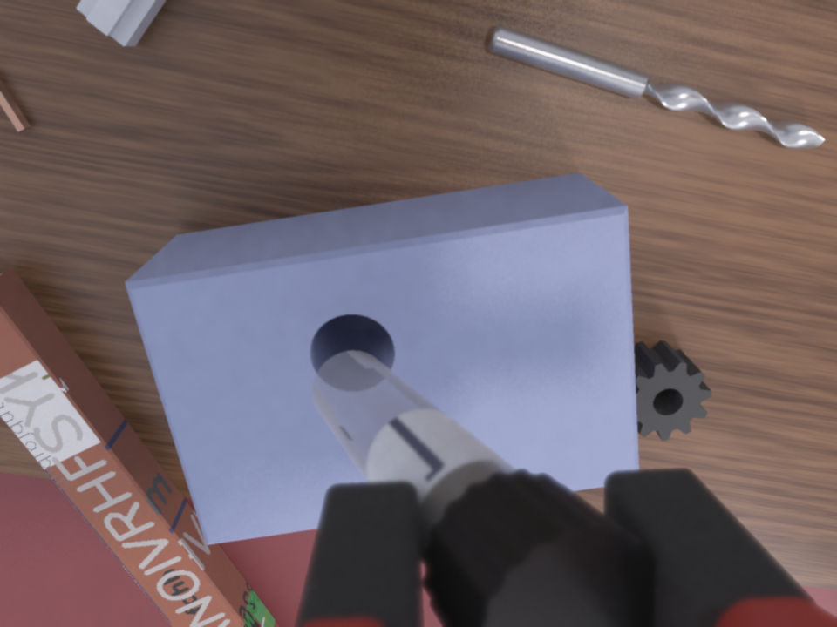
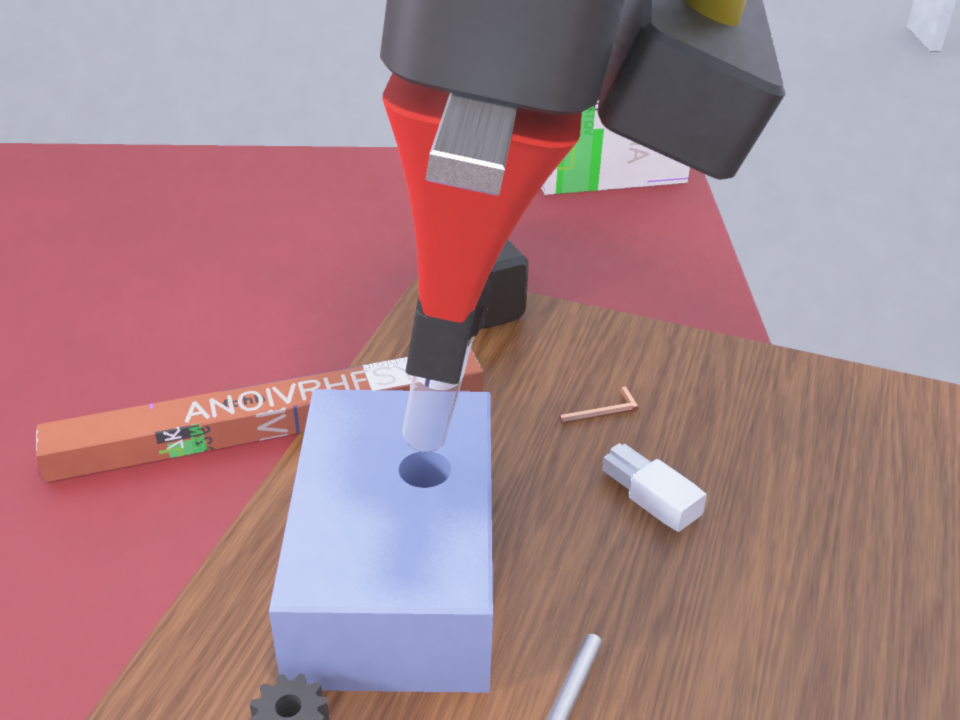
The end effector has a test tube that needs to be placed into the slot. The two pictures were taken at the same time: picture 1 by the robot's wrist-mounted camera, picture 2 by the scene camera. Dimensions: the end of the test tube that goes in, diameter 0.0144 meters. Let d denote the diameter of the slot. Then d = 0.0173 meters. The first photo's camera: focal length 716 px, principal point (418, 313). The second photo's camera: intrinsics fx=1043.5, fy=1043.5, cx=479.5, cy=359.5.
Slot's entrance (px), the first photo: (352, 353)
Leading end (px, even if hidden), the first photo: (350, 387)
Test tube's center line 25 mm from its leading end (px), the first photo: (389, 429)
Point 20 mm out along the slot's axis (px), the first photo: (347, 399)
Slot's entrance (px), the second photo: (424, 469)
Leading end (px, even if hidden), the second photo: (424, 433)
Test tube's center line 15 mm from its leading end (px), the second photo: (430, 410)
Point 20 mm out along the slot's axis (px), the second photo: (424, 423)
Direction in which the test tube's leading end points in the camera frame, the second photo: [-0.15, 0.55, 0.82]
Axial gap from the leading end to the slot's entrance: 15.8 mm
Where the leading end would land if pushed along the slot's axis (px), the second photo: (425, 469)
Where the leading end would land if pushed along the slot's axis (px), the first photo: (354, 352)
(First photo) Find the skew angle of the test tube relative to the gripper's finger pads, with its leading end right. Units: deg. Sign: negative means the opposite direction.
-18
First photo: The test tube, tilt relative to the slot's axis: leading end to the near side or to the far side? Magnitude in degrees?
13° to the far side
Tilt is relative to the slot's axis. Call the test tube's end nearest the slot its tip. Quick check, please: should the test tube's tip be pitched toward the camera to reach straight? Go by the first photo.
Yes
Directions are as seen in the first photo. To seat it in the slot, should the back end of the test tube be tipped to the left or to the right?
left
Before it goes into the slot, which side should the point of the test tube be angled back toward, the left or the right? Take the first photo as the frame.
It should be angled back toward the right.
